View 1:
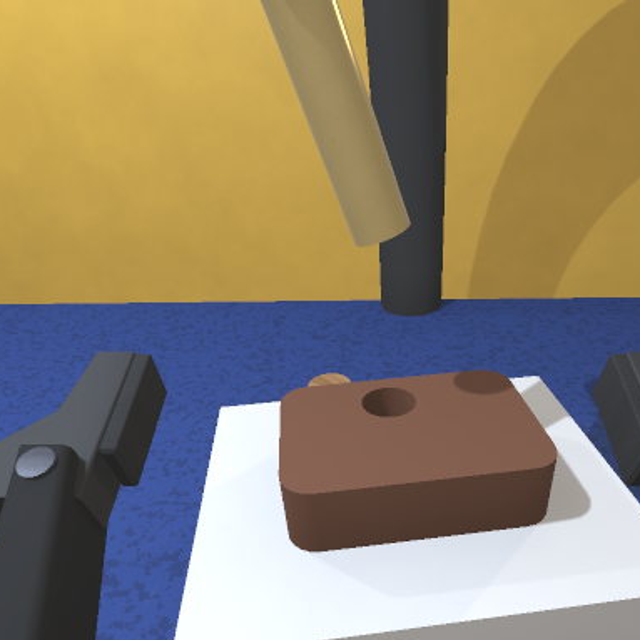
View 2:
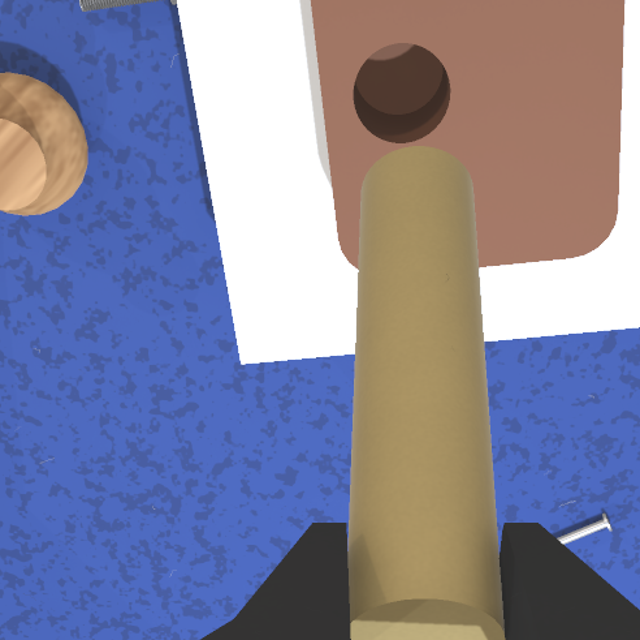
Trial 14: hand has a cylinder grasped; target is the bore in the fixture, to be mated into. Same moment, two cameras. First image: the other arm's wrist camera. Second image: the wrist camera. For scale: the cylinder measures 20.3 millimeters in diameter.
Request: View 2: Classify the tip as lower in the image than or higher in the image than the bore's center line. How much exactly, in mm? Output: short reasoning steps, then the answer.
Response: Tip at (417, 194), bore at (401, 94)
Gap along the axis ≈ 69.5 mm
Pushed straight in, it lands at (403, 98)
Its miss has a component of 4.0 px down in the image
Scale that way ≈ 4.38 px/mm
Offset = 4.0 / 4.38 = 0.9 mm
Final answer: 0.9 mm lower

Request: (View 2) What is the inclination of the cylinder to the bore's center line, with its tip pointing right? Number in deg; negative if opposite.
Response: 1

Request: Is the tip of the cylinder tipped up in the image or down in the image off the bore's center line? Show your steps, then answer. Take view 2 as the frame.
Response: Tip at (417, 194)
50 mm back along its center line: (420, 397)
If it were straight, that would be at (432, 308)
The difference has a component of 96.5 px down in the image
At about 6.14 px/mm, that's 96.5 / 6.14 = 15.7 mm
Its back end leans asin(15.7 / 50) = 18° that way, so its tip points up in the image
Final answer: Up
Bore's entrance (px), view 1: (388, 401)
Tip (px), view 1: (382, 233)
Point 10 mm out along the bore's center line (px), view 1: (388, 381)
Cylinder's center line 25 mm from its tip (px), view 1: (356, 160)
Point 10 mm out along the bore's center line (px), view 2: (403, 105)
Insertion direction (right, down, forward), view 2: [0.03, -0.54, 0.84]
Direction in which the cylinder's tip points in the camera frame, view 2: [0.04, -0.78, 0.63]
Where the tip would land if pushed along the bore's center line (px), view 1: (386, 402)
